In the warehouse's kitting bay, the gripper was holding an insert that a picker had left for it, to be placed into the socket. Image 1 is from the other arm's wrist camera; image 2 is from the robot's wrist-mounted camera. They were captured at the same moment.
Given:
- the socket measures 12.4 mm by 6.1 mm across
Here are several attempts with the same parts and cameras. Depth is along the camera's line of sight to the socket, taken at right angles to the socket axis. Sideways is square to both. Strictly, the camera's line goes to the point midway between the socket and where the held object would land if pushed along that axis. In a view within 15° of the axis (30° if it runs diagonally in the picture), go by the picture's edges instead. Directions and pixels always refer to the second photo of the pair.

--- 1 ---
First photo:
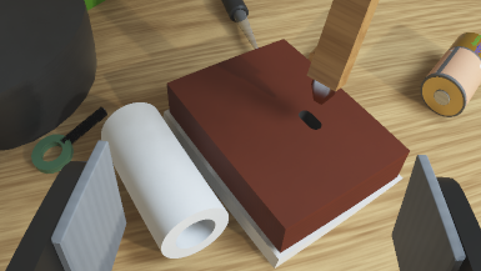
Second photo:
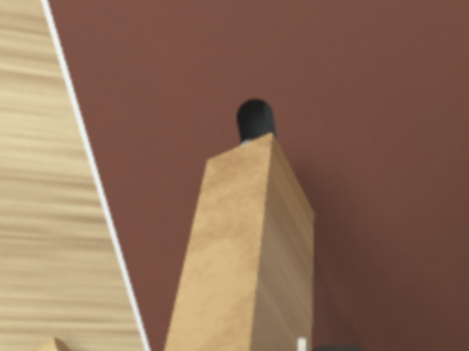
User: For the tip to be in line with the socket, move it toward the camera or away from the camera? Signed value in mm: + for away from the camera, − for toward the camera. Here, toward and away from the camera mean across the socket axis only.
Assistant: +1.7

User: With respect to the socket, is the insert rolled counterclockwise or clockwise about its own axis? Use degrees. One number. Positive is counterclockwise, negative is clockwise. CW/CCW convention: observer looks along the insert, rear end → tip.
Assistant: +18

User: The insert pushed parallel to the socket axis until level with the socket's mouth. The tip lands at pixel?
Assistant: (252, 127)

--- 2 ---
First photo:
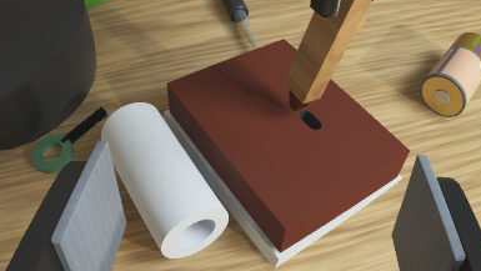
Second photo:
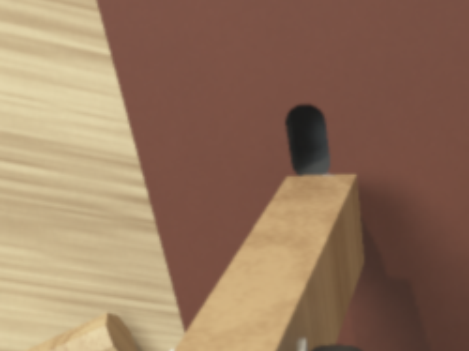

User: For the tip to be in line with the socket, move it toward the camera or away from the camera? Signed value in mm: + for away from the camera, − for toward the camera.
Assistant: -7.0

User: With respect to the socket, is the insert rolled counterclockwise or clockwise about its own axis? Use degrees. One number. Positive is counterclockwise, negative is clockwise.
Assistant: 0

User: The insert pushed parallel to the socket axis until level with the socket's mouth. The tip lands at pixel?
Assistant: (338, 185)

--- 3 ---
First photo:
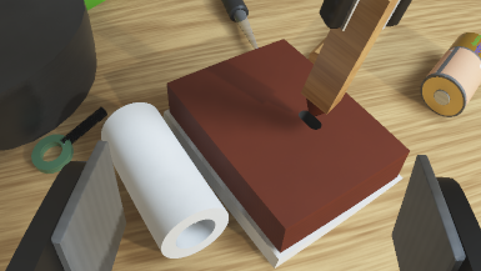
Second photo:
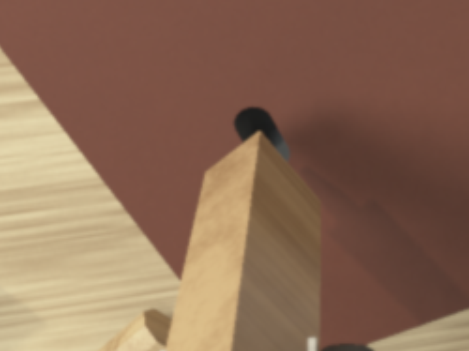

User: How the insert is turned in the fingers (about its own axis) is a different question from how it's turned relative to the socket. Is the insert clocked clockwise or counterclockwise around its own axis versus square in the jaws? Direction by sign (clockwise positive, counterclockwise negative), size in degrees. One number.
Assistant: -32

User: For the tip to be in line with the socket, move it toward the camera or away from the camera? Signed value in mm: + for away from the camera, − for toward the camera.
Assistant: +1.8

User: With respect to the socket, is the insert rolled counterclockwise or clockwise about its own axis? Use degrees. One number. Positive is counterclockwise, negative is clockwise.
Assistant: +15

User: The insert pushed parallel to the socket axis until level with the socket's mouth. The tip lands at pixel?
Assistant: (265, 129)
